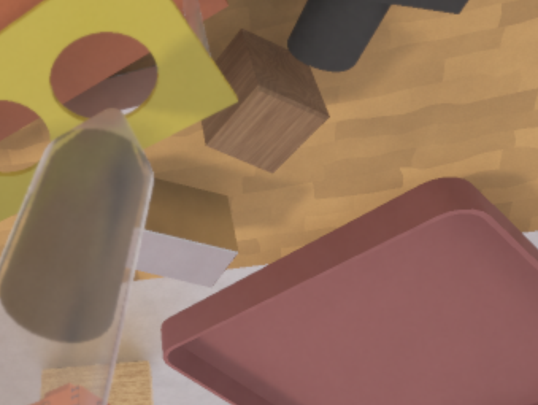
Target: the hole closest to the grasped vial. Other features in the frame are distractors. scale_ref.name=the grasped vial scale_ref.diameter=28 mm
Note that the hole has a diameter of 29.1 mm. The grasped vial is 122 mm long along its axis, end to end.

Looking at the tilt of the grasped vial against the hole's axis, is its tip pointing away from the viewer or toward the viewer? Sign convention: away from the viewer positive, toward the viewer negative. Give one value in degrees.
3
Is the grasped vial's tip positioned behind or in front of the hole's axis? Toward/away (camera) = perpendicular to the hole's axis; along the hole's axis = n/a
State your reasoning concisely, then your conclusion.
Tip at [112, 119], hole at [103, 80]
Gap along the axis ≈ 7.8 mm
Pushed straight in, it lands at [112, 102]
Its miss has a component of 22.7 px away from the viewer
Scale that way ≈ 3.06 px/mm
Offset = 22.7 / 3.06 = 7.4 mm
=> behind
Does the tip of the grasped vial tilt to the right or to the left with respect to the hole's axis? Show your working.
Tip at [112, 119]
50 mm back along its center line: [73, 244]
If it were straight, that would be at [116, 255]
The difference has a component of 42.2 px to the left
At about 4.61 px/mm, that's 42.2 / 4.61 = 9.2 mm
Its back end leans asin(9.2 / 50) = 11° that way, so its tip points to the right
=> right
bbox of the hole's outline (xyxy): [49, 31, 157, 123]
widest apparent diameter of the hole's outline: 109 px
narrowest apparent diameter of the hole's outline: 91 px
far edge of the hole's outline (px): [104, 123]
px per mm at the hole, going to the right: 3.8
